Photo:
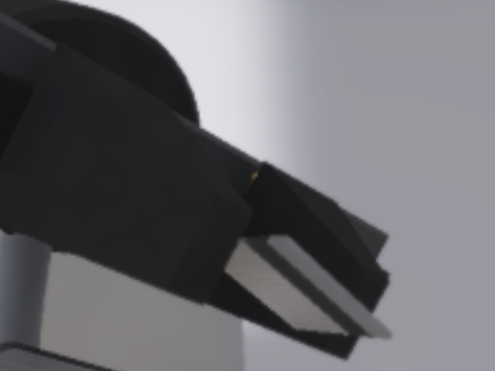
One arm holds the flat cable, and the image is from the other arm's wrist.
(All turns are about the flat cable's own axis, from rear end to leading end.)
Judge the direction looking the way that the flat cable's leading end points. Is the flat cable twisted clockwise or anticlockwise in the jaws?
anticlockwise
